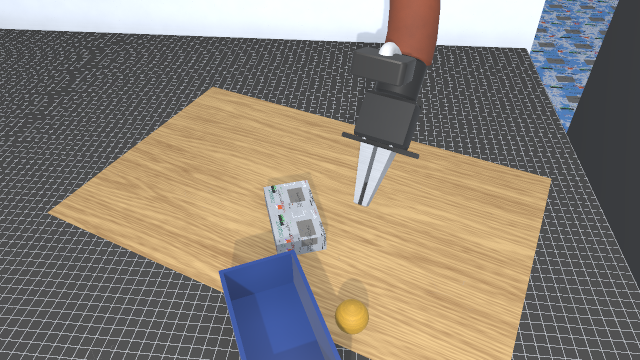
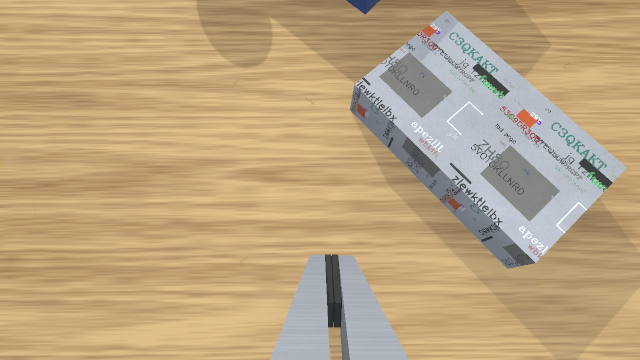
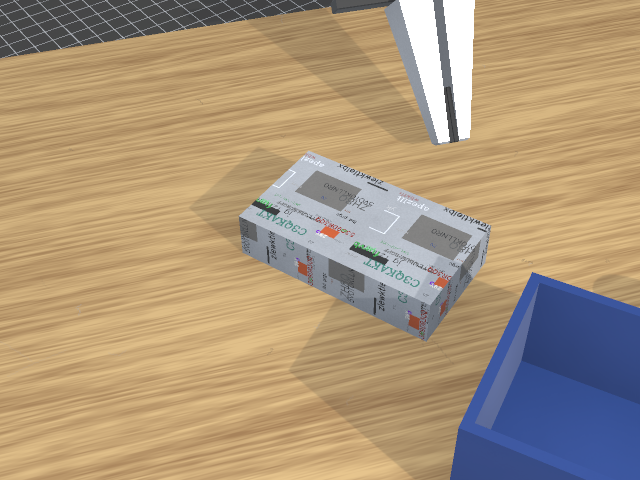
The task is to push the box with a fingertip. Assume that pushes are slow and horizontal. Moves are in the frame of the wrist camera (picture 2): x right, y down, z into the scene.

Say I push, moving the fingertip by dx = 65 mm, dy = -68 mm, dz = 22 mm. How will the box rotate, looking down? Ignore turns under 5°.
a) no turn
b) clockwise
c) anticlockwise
b

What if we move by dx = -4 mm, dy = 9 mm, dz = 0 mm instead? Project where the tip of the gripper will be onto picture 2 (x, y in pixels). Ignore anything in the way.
[320, 289]
